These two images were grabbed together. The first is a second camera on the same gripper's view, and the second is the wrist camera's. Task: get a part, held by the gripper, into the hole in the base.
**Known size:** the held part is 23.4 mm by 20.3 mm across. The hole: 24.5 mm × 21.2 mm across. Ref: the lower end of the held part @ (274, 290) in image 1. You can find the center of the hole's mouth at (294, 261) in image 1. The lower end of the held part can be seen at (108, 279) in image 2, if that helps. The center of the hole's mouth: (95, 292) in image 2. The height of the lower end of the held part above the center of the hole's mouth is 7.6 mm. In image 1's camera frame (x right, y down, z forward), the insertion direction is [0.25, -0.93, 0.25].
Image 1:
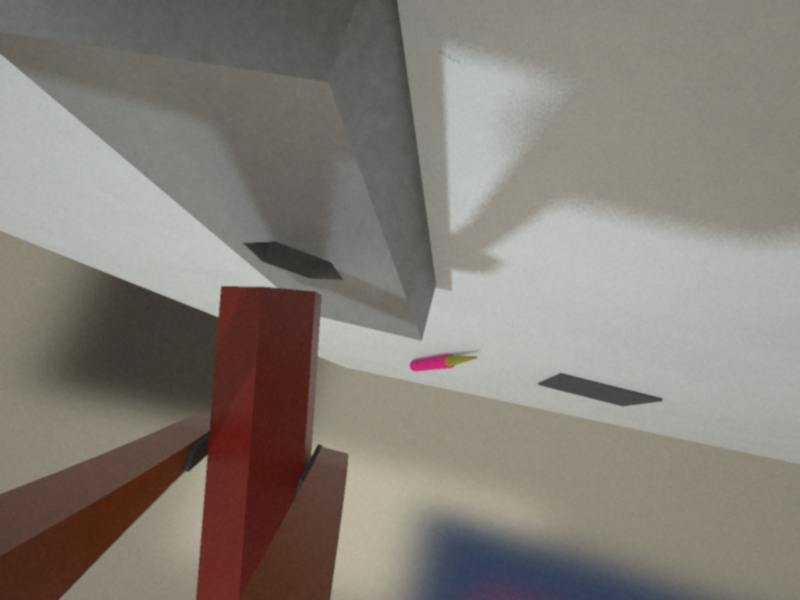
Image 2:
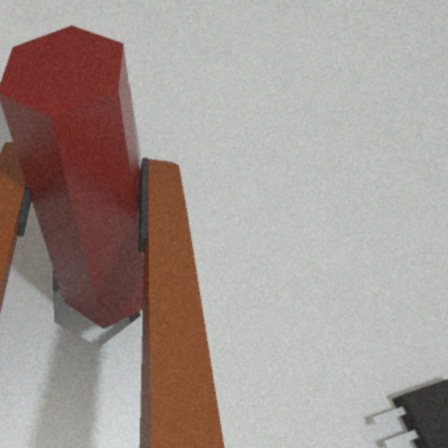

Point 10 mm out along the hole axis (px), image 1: (280, 302)
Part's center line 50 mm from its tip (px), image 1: (258, 515)
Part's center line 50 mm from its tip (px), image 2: (78, 139)
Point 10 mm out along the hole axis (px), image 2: (98, 278)
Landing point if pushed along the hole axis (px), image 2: (106, 290)
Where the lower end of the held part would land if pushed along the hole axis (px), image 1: (284, 260)
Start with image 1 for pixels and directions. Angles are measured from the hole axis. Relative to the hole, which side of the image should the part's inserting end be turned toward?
Right
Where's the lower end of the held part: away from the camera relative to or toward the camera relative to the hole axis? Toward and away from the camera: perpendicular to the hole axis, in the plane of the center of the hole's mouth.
Away
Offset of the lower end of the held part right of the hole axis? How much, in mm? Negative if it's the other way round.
-2.3
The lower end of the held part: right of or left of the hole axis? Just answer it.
Left
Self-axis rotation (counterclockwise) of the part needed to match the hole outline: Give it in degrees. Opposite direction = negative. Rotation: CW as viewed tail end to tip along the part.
11
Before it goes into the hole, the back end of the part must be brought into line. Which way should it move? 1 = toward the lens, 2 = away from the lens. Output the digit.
1
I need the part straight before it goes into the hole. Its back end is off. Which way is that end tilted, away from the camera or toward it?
Away from the camera.
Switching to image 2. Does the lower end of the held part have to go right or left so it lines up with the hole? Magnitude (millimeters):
Left, 2.4 mm
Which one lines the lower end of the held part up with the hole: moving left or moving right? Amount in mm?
Left, 2.4 mm
